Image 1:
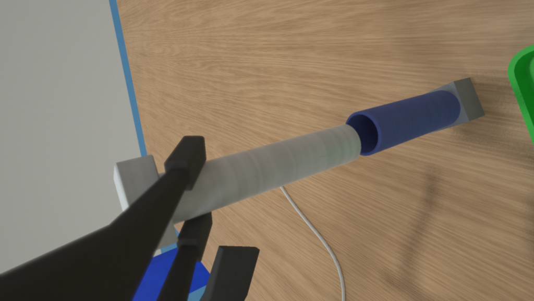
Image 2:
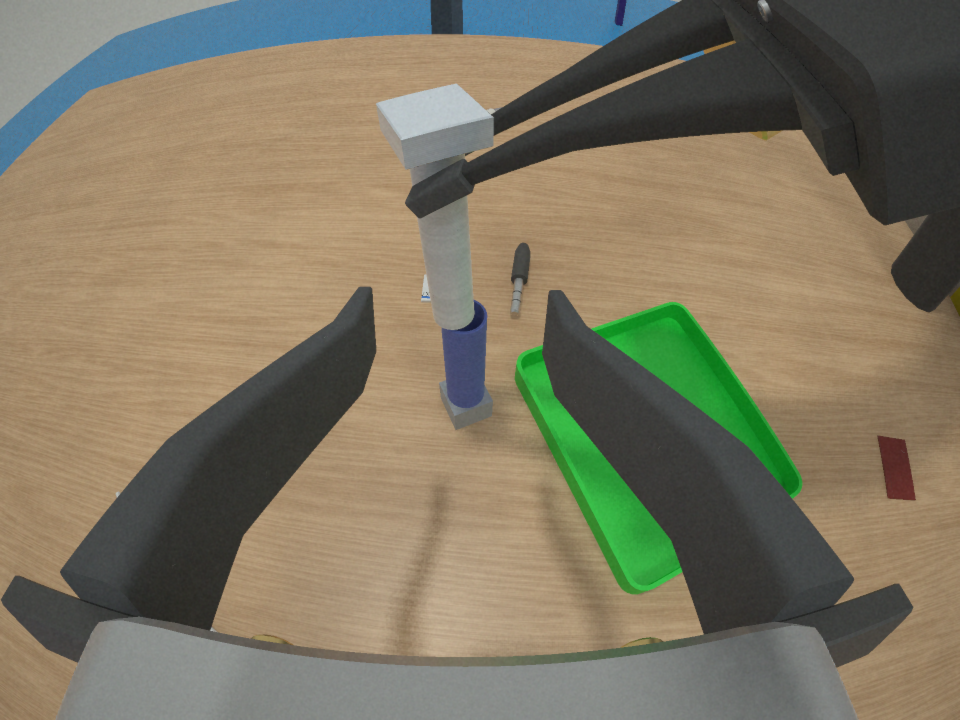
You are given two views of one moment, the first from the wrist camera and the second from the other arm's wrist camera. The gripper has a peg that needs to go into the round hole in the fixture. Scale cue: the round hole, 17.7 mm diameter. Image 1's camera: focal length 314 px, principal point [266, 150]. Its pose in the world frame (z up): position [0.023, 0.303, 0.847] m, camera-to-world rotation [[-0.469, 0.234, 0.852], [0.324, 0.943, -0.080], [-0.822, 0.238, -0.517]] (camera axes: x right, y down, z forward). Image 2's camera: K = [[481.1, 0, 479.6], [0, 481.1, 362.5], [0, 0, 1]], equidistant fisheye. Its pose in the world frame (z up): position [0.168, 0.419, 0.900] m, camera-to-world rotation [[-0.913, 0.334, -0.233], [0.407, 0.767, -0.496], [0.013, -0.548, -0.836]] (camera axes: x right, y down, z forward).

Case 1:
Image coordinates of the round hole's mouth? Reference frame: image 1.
[361, 134]

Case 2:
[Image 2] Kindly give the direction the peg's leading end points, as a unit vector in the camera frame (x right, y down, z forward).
[0.03, 0.54, 0.84]

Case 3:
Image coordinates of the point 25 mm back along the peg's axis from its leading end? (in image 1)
[301, 156]

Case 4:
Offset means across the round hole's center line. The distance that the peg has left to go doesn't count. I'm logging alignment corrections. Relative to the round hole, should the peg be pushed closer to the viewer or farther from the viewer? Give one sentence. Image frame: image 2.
It should be pushed farther from the viewer.

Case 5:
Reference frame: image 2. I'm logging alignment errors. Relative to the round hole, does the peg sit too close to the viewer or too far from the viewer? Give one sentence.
It sits too close to the viewer.

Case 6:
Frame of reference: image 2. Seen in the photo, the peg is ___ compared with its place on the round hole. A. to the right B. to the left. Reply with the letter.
B

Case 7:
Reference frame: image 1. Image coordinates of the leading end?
[346, 143]

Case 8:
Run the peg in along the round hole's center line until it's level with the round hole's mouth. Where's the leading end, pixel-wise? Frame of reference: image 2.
[454, 321]

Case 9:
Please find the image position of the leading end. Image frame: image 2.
[453, 313]

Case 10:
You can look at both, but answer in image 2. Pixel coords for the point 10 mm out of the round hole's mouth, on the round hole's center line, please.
[463, 299]

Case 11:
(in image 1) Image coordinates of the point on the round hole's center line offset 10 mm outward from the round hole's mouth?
[345, 139]

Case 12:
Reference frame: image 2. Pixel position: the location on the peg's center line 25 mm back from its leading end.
[449, 271]

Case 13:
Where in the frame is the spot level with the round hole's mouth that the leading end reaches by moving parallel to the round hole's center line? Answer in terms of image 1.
[354, 140]

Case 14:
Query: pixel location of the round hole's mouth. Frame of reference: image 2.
[463, 315]
